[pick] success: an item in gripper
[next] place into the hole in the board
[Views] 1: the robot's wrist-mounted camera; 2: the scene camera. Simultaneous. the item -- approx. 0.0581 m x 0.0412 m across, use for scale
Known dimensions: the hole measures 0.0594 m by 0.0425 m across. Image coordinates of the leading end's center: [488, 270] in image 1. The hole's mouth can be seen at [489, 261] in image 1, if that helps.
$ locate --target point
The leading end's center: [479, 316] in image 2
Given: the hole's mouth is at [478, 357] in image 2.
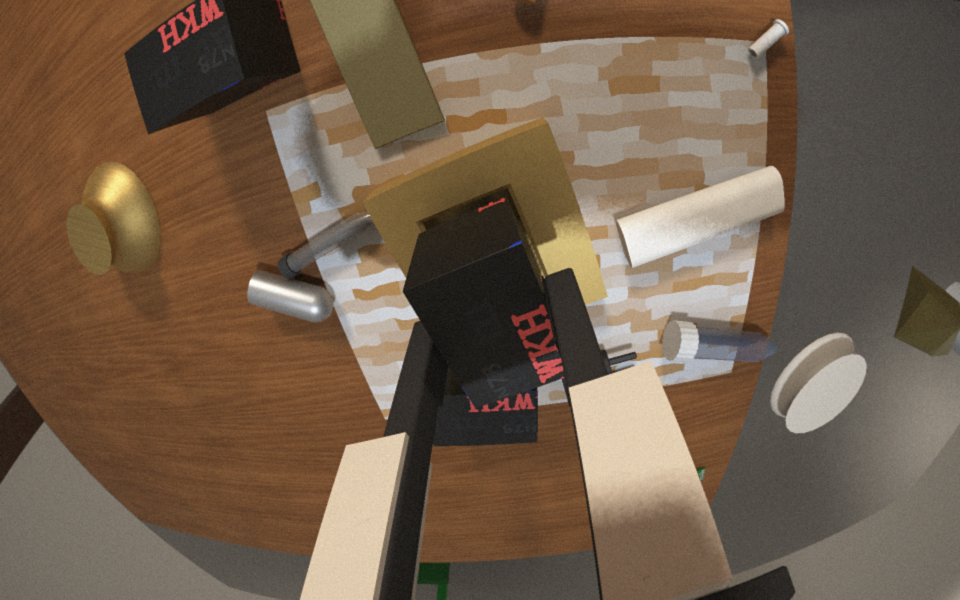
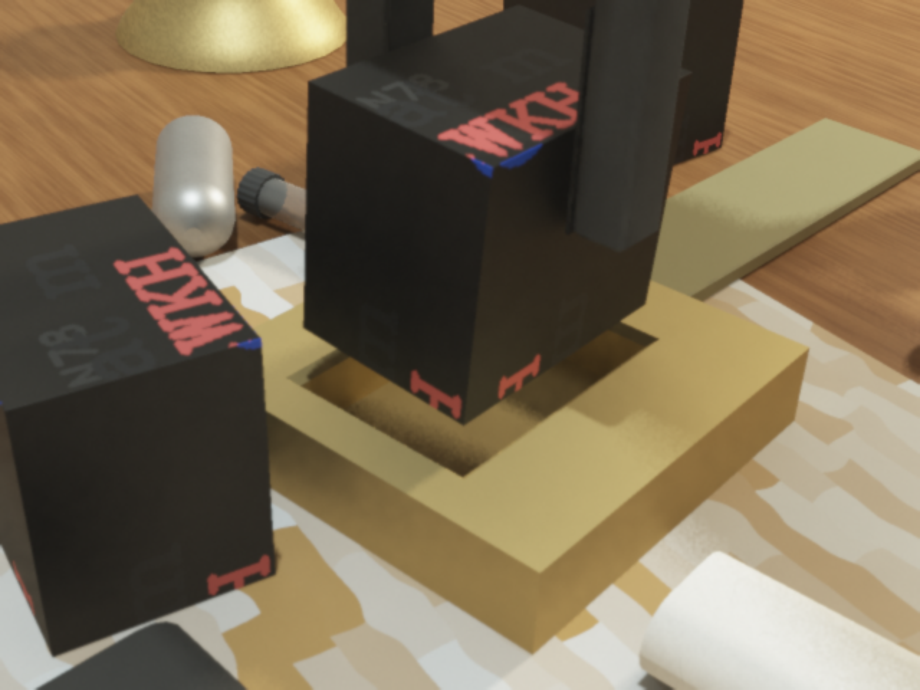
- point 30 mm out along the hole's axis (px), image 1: [489, 294]
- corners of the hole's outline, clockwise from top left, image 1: [421, 224], [507, 188], [551, 295], [474, 322]
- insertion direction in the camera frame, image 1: [0.03, -0.53, 0.85]
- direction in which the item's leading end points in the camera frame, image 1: [-0.03, -0.51, 0.86]
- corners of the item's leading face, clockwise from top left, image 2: [302, 328], [492, 228], [645, 305], [463, 426]
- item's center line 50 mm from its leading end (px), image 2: [506, 85]
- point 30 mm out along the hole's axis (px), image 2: [484, 227]
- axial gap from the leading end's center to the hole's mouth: 10 mm
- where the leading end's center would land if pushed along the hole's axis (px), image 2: [478, 356]
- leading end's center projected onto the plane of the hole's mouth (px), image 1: [488, 260]

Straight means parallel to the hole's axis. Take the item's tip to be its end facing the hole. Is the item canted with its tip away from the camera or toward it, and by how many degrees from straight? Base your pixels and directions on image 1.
Tip away from the camera, 2°

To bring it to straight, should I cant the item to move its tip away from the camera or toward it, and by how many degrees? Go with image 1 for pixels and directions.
Tip toward the camera, 2°

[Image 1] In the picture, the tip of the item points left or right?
left

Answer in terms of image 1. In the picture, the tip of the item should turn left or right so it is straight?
right
